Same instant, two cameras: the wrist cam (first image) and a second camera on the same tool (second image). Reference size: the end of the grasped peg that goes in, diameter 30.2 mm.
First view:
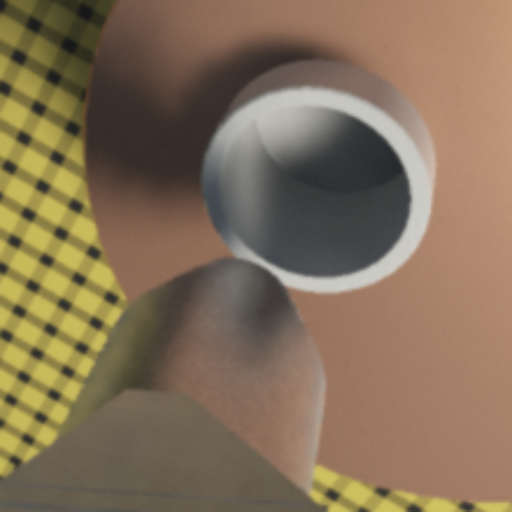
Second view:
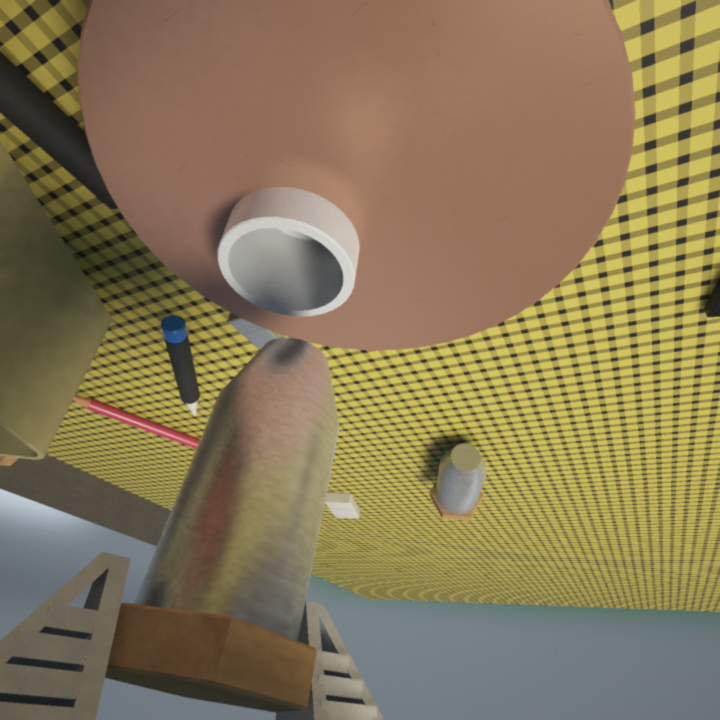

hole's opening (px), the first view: (313, 194)
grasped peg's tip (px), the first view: (233, 312)
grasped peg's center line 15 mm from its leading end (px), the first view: (216, 366)
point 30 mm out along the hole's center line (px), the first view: (277, 298)
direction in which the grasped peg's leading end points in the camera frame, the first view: [0.19, -0.32, 0.93]
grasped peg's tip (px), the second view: (294, 360)
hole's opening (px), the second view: (286, 273)
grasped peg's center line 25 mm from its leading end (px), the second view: (270, 442)
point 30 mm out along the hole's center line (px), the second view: (261, 368)
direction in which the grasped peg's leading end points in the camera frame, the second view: [0.14, -0.76, 0.63]
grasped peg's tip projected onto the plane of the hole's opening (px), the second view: (306, 308)
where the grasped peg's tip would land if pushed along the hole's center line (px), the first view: (258, 250)
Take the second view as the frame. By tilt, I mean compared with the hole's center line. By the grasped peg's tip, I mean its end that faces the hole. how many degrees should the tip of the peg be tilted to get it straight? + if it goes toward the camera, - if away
+4.9°
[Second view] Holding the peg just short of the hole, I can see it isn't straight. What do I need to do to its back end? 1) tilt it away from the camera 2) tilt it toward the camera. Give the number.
1
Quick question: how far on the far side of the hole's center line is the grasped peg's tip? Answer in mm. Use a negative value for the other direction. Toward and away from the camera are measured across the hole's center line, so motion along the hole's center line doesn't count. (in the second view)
+12
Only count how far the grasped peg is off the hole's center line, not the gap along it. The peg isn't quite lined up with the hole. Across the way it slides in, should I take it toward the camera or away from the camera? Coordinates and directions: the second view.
toward
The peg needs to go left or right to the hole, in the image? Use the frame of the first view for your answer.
Right
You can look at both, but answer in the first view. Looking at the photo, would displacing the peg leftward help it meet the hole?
No
